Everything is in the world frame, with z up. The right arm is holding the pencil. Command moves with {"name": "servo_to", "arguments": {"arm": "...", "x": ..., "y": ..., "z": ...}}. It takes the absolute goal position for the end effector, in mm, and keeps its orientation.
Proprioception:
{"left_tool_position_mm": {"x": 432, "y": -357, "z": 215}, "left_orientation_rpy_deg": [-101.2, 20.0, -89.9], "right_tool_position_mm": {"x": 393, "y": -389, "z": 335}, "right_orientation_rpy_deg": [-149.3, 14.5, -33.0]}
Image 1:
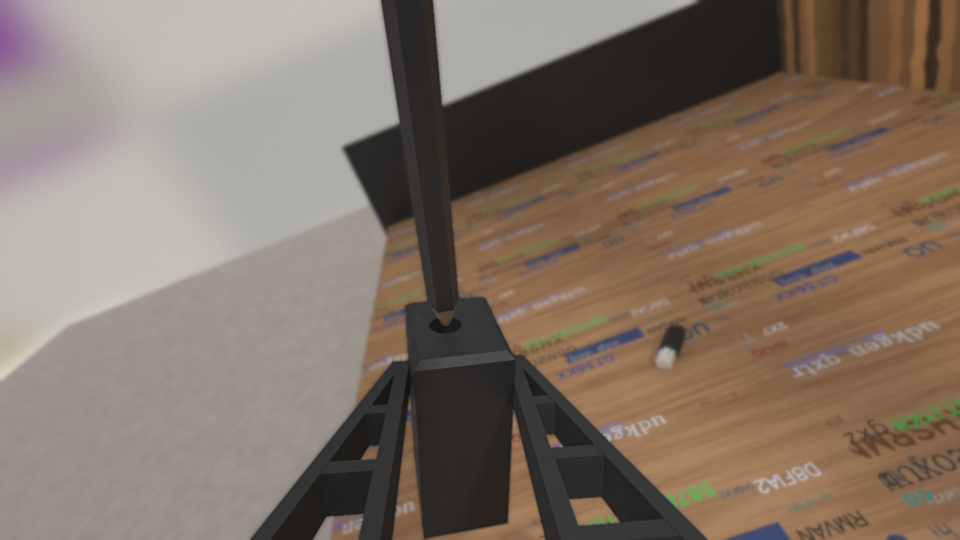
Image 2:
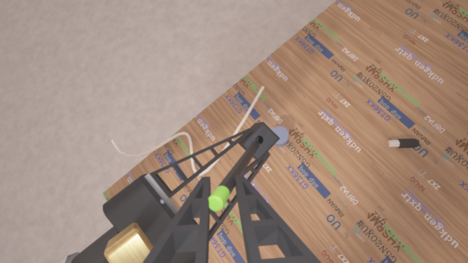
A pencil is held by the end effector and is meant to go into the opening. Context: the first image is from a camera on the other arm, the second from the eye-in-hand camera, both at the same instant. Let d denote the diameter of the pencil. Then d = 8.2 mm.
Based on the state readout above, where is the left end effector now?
{"x": 432, "y": -357, "z": 215}
